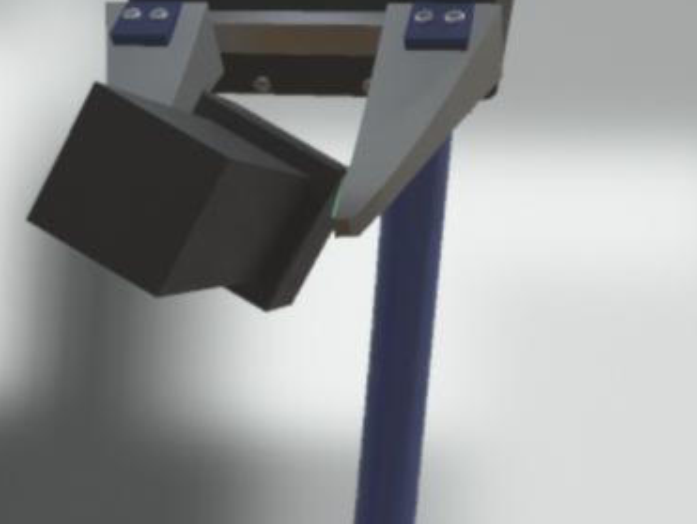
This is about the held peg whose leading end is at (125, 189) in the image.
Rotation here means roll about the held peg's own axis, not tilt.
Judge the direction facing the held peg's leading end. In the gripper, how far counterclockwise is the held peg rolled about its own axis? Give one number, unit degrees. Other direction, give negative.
-27
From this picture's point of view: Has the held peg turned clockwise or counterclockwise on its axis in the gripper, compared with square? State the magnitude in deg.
27° clockwise
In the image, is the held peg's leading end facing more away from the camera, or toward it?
toward
